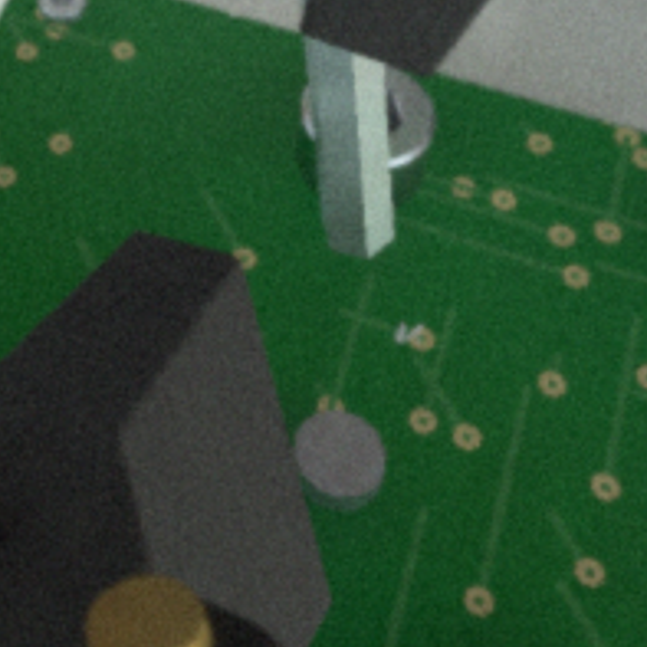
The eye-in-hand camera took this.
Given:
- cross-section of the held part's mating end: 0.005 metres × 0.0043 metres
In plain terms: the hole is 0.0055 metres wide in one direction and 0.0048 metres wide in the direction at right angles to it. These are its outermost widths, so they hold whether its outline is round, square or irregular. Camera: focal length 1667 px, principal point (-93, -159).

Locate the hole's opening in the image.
(368, 110)
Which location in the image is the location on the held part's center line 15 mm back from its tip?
(346, 91)
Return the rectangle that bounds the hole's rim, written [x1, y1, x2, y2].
[335, 84, 401, 137]
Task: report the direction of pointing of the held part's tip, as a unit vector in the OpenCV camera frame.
[0.21, 0.76, 0.62]
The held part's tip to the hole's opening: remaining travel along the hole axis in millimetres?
8.2 mm
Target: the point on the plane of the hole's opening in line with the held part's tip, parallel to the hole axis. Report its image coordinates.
(347, 290)
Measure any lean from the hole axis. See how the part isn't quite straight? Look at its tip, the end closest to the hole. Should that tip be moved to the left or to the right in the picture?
Left
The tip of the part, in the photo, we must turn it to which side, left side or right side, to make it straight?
left
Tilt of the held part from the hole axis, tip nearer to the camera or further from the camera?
nearer
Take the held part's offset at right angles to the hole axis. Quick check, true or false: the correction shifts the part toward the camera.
False
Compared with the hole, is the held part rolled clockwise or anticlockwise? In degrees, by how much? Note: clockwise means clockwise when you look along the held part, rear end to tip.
0°
